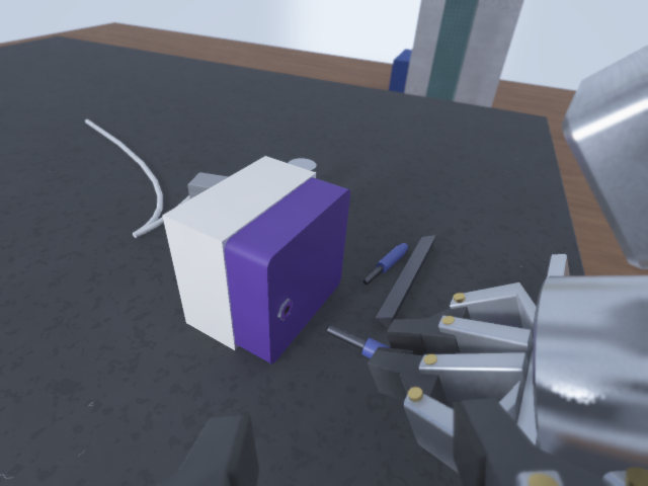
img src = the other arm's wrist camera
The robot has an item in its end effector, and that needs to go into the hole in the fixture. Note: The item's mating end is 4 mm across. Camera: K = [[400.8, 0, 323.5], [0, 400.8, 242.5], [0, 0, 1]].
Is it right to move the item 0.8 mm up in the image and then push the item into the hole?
No. That move goes the wrong way. Move the item 0.8 mm down in the image. Then guide it straight in.
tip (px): [327, 328]
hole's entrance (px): [286, 310]
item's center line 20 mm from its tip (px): [370, 348]
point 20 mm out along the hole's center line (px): [325, 329]
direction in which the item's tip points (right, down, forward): [-0.87, -0.34, 0.36]
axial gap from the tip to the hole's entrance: 21.0 mm
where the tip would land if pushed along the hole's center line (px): [287, 308]
